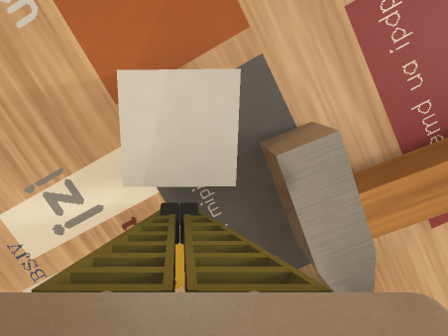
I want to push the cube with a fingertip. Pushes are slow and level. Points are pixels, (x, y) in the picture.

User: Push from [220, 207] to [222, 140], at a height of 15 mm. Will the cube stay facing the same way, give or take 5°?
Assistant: No.
